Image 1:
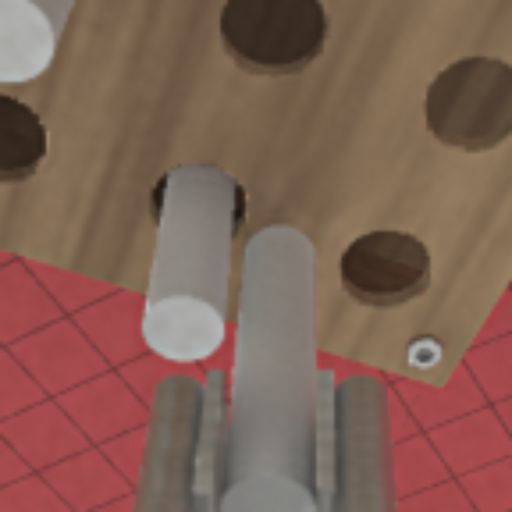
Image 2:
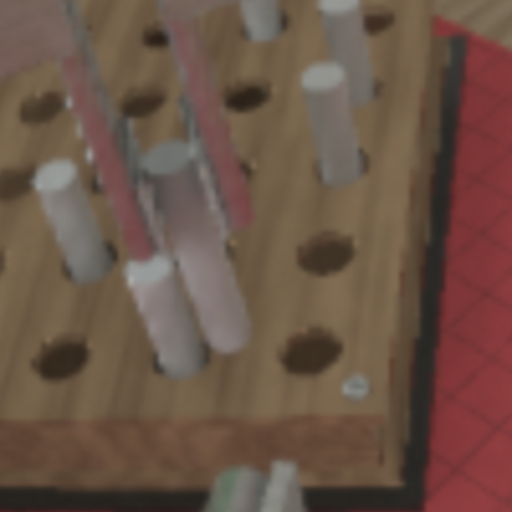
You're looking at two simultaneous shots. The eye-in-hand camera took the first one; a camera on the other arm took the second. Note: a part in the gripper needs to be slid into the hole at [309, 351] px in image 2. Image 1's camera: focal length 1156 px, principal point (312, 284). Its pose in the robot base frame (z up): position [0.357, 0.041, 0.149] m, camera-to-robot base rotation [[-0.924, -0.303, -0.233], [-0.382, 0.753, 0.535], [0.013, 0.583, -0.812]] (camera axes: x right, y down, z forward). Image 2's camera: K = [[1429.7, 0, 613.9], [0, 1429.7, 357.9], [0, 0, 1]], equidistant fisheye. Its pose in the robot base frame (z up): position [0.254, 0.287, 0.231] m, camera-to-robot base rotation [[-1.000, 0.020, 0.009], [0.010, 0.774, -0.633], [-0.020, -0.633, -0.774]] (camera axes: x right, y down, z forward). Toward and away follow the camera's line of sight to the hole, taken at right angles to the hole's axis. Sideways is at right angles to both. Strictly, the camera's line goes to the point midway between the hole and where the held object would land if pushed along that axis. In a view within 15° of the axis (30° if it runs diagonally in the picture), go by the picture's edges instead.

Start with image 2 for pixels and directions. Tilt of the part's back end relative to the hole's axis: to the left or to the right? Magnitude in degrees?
1 degree left
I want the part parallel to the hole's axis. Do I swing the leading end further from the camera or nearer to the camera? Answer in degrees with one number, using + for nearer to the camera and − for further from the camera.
-2
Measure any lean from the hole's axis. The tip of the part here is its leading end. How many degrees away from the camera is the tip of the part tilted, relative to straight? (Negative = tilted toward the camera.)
-2°
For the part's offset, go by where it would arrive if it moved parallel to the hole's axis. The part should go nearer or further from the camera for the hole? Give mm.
Nearer, 6 mm.
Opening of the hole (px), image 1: (385, 270)
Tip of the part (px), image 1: (280, 252)
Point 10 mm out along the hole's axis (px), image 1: (390, 317)
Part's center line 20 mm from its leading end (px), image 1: (275, 349)
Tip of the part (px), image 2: (230, 336)
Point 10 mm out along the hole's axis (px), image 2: (299, 316)
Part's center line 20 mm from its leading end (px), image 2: (203, 261)
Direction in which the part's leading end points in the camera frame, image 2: [0.05, 0.66, 0.75]
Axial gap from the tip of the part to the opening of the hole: 4 mm
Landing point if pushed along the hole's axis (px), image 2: (235, 351)
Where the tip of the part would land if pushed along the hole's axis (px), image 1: (280, 233)
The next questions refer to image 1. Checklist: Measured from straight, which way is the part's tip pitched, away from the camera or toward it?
The tip is pitched 2° away from the camera.
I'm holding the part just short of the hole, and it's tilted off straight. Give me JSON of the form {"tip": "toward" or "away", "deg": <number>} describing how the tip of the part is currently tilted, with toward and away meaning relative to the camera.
{"tip": "away", "deg": 2}
